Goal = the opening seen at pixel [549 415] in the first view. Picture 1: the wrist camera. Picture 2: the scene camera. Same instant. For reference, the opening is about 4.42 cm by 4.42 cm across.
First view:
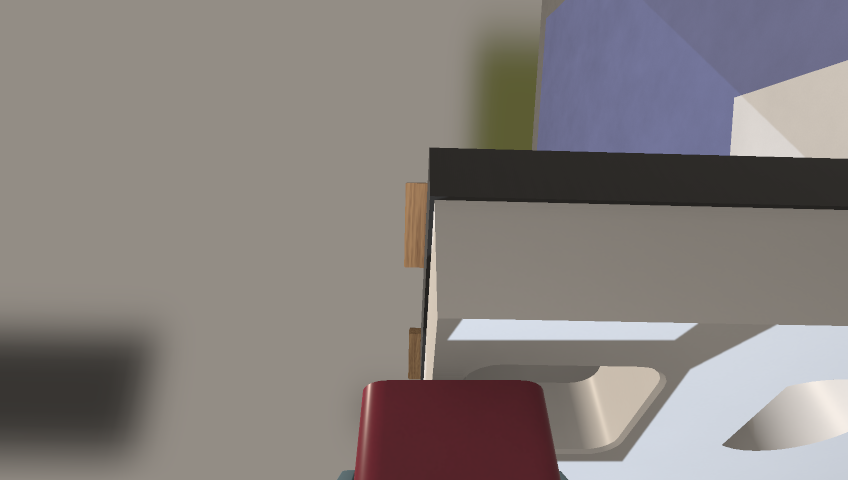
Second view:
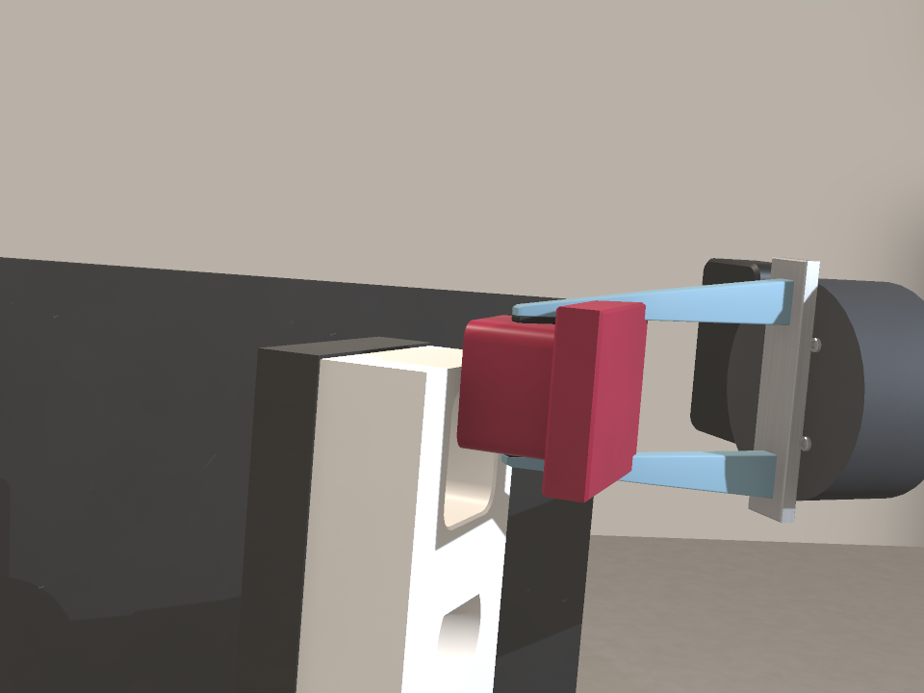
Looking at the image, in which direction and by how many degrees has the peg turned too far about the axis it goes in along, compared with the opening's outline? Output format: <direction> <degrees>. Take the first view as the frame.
counterclockwise 2
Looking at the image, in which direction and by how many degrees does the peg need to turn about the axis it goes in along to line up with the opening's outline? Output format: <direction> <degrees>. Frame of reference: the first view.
clockwise 2
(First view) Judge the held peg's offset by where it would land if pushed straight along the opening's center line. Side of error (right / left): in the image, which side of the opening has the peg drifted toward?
Left
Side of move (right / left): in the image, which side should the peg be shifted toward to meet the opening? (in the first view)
Right
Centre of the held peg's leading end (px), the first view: [450, 422]
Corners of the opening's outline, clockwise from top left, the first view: [468, 366], [672, 369], [610, 453], [453, 451]
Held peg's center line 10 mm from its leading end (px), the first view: [452, 464]
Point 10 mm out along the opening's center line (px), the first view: [557, 456]
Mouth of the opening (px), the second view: [474, 452]
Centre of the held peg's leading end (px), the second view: [483, 379]
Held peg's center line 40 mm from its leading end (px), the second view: [602, 394]
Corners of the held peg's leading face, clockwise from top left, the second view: [464, 321], [509, 314], [500, 432], [455, 450]
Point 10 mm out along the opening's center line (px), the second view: [503, 457]
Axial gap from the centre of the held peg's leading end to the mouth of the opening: 1 mm
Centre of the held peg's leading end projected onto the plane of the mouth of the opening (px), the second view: [479, 379]
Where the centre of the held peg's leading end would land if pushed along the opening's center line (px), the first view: [450, 416]
